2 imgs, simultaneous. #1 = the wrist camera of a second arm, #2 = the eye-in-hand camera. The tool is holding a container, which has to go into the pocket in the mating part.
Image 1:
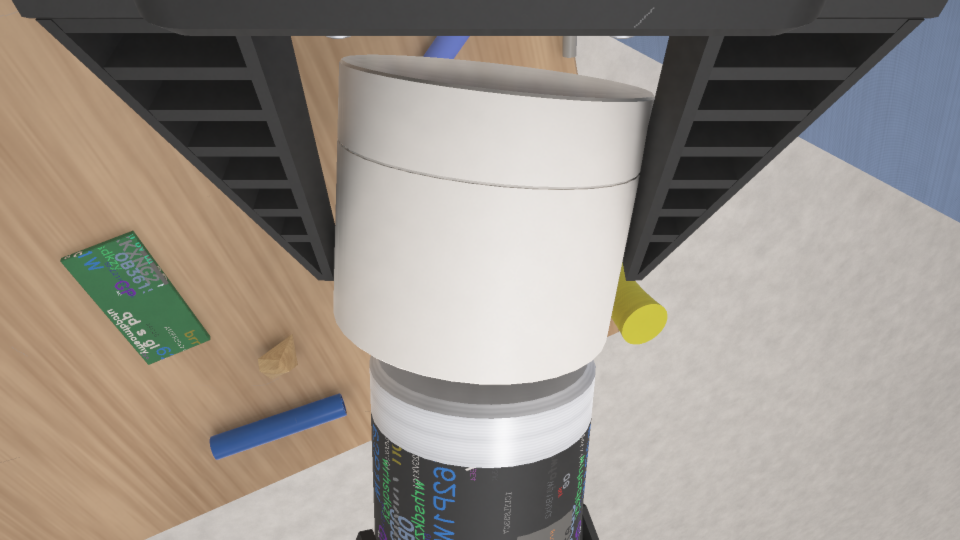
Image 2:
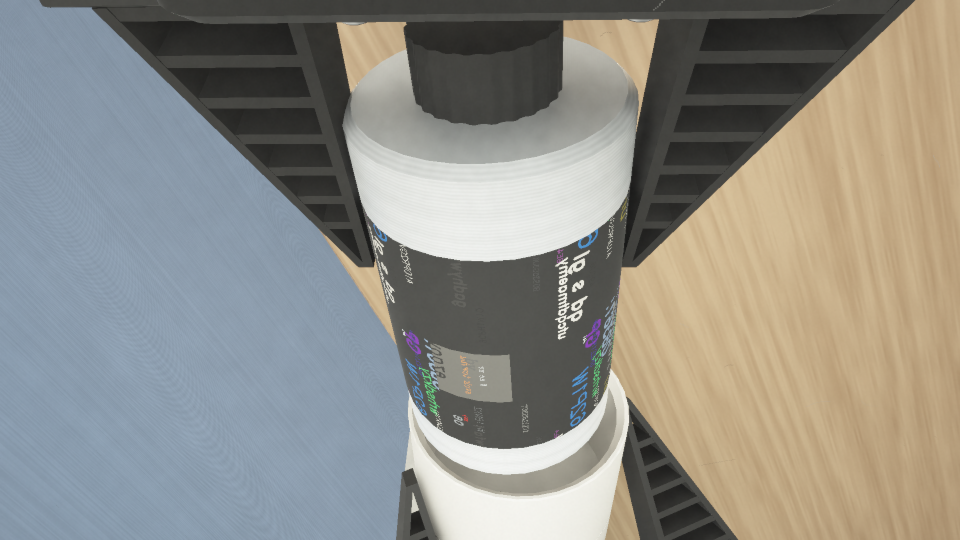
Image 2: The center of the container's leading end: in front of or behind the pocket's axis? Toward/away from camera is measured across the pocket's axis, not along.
In front

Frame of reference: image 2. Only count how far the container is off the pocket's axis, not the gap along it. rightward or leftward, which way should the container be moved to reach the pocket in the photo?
rightward

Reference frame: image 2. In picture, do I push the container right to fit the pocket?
Yes

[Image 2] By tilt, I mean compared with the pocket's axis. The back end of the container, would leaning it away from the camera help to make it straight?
Yes

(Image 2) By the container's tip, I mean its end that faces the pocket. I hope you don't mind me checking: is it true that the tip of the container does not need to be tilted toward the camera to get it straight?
No

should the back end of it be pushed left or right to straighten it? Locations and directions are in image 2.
right

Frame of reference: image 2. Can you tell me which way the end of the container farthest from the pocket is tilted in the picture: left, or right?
Left

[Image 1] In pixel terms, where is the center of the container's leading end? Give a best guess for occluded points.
x=482, y=350

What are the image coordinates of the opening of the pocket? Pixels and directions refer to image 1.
x=471, y=312

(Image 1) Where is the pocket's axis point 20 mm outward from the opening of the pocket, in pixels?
x=463, y=384

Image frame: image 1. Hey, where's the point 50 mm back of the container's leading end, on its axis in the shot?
x=477, y=522

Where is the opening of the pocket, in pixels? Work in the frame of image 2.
x=517, y=401

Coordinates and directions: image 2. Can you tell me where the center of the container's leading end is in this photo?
x=508, y=389

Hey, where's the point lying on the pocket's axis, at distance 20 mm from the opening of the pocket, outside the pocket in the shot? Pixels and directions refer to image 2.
x=519, y=352

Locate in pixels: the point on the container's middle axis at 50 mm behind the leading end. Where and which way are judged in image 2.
x=499, y=254

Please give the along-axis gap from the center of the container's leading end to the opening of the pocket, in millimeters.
8.8 mm

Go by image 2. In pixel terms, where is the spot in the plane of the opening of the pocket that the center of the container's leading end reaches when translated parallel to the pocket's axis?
x=508, y=409

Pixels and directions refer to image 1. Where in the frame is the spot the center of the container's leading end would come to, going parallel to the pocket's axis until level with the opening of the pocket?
x=487, y=317

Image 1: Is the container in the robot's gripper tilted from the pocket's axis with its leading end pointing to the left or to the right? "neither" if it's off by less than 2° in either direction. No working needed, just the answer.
Left

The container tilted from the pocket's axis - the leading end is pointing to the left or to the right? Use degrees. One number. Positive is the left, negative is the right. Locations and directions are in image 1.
5

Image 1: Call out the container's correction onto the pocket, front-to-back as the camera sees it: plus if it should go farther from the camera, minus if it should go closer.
+1.8 mm

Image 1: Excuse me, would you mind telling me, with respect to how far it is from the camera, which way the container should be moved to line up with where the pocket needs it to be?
Farther from the camera
